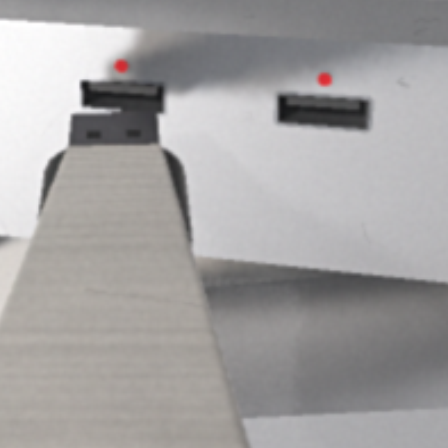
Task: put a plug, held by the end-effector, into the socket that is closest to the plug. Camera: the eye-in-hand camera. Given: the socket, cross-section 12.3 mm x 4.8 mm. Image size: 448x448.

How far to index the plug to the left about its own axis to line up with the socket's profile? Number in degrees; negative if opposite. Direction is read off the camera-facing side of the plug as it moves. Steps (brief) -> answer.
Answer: Across its tip, its midline runs from (71, 126) to (158, 124)
Matched to the socket, that would run from (71, 125) to (158, 125)
So it's rolled about 2° to the left
Answer: -2

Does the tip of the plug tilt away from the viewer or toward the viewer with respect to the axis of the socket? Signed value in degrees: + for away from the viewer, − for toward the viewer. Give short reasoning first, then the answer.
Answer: If it were straight, the plug would be seen about 36° from end-on
It's seen about 32° from end-on
Its rear end leans 36 - 32 = 4° toward the viewer, so its tip points away from the viewer
Answer: +4

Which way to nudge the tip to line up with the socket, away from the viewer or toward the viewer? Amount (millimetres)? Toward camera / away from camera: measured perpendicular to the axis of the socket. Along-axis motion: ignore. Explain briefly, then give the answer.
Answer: Tip at (114, 125), socket at (122, 96)
Gap along the axis ≈ 7.2 mm
Pushed straight in, it lands at (122, 96)
Its miss has a component of 0.2 px toward the viewer
Scale that way ≈ 5.86 px/mm
Offset = 0.2 / 5.86 = 0.0 mm
Answer: 0.0 mm

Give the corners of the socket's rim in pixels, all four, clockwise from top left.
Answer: (79, 79), (164, 85), (164, 114), (81, 107)
